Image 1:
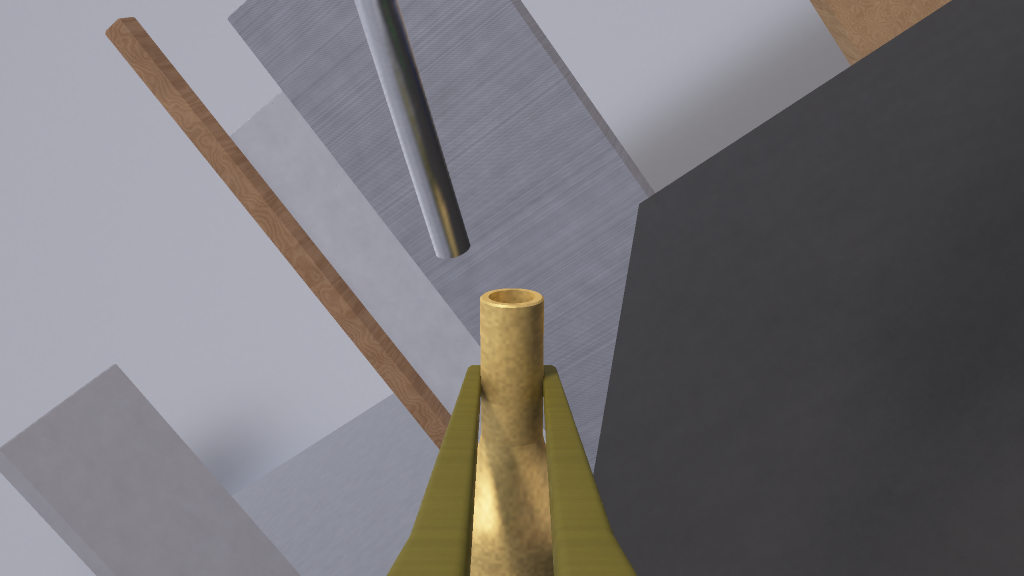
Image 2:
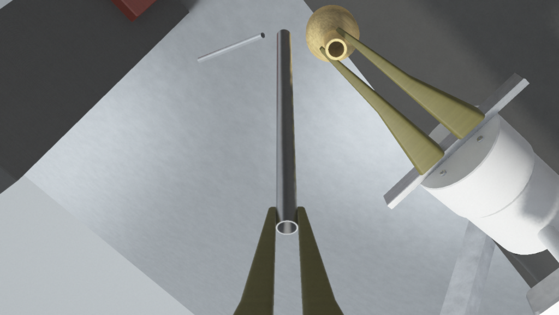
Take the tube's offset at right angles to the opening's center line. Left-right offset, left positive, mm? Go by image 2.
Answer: 31.9 mm

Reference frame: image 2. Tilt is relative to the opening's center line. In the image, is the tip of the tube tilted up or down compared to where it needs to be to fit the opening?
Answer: up

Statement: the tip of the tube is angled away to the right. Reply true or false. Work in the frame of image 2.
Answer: false

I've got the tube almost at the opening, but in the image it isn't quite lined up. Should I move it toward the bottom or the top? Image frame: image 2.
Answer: bottom
